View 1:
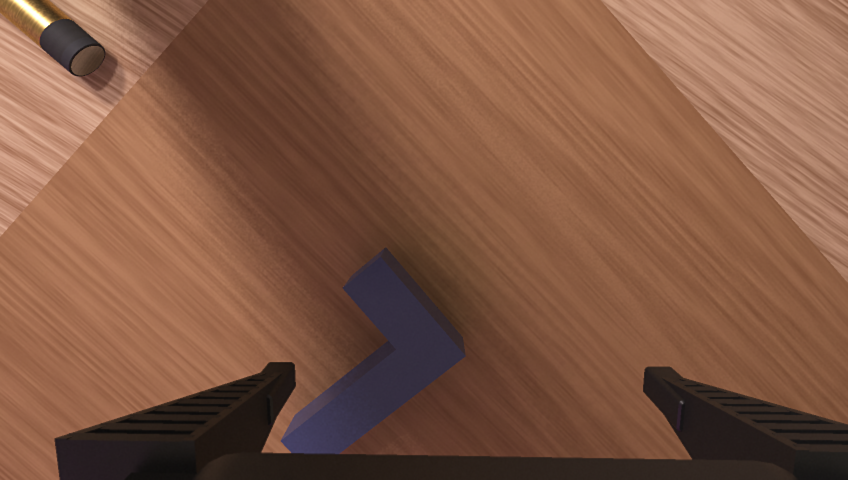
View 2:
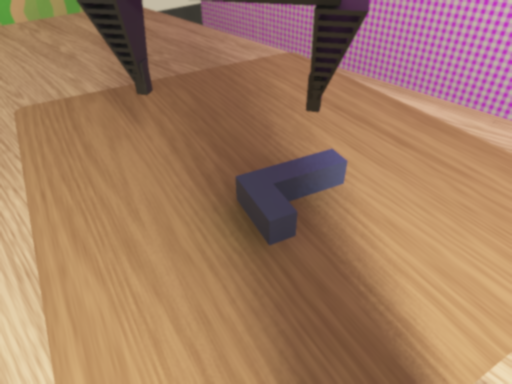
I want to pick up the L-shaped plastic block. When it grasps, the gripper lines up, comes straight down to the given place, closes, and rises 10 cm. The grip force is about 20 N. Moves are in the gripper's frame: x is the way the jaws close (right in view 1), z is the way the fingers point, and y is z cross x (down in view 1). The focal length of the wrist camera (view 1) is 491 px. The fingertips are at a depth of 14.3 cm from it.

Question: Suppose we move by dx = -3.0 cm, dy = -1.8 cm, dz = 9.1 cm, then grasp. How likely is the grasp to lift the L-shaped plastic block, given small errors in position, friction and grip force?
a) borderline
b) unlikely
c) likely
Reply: b
